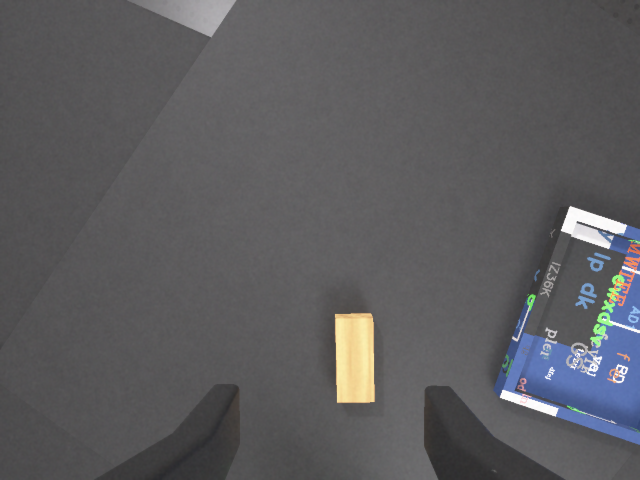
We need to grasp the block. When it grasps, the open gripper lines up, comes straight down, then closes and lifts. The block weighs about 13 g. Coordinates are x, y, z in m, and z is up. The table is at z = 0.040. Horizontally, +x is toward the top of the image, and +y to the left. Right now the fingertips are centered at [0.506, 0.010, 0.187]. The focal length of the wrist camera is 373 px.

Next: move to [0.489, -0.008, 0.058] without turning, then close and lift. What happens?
The fingers miss it, and close on air.

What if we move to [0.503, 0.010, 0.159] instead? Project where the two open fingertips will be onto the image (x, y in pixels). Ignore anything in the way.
[256, 390] and [406, 391]

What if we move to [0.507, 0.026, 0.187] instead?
[193, 413] and [376, 415]

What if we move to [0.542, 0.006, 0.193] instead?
[245, 317] and [441, 318]
